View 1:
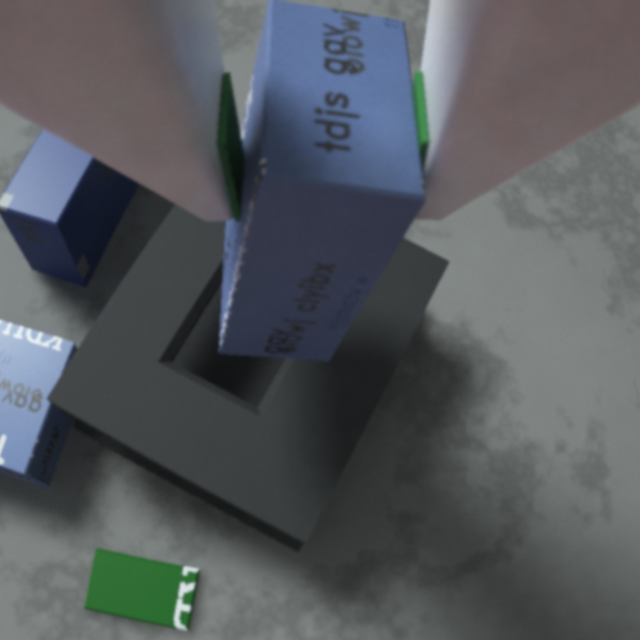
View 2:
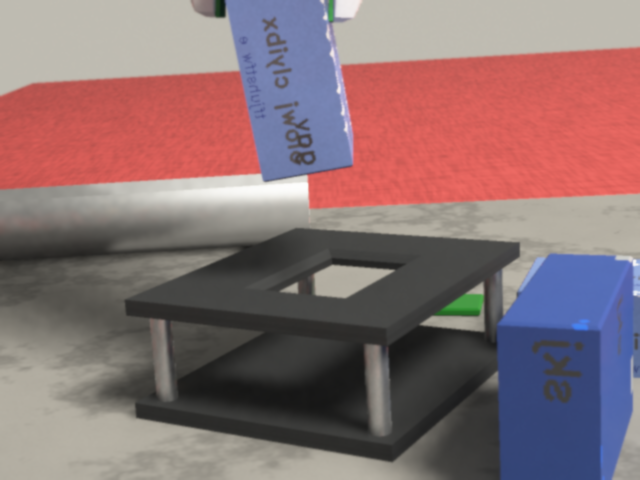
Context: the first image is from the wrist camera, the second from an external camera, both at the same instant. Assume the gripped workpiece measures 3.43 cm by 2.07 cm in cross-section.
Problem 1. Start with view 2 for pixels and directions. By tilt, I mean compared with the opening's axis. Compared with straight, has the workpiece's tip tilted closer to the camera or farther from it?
Farther from the camera.
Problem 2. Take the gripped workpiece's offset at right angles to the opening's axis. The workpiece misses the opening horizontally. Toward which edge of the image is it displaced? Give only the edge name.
left
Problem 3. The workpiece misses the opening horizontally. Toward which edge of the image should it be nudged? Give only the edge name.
right
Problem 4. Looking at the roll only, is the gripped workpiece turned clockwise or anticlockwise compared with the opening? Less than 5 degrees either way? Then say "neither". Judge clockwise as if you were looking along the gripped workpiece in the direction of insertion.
Anticlockwise
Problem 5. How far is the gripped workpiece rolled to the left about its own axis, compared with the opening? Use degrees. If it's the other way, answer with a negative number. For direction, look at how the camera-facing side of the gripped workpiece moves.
-28
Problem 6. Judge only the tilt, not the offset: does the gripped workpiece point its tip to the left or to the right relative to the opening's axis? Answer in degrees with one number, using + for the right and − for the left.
7
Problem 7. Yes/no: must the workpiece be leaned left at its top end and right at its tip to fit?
no
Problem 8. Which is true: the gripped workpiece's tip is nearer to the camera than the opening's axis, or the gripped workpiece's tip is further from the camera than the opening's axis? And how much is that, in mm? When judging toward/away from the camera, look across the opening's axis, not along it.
Further, 3.5 mm
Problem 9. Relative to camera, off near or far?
Far
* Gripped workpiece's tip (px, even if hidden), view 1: [275, 277]
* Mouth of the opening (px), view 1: [252, 316]
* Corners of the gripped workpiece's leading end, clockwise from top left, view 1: [229, 203], [323, 213], [325, 359], [221, 352]
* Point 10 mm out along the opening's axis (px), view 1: [252, 298]
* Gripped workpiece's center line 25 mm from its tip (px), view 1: [299, 206]
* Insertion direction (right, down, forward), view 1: [-0.09, 0.26, 0.96]
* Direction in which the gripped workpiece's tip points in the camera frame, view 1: [-0.22, 0.31, 0.93]
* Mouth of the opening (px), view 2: [336, 271]
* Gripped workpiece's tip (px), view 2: [310, 159]
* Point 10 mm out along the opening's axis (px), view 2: [333, 230]
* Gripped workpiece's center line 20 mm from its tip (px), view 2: [294, 77]
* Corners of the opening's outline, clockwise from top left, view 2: [255, 286], [331, 250], [411, 256], [341, 294]
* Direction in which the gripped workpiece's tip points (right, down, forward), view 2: [0.19, 0.95, 0.26]
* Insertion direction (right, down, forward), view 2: [0.06, 0.97, 0.22]
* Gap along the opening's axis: 27.1 mm
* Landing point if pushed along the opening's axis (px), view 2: [317, 268]
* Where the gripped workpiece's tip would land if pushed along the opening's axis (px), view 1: [271, 329]
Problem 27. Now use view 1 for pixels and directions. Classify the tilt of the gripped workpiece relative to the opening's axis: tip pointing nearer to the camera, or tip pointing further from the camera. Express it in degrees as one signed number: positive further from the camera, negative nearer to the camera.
-3
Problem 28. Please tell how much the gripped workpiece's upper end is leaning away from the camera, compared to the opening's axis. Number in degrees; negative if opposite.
3
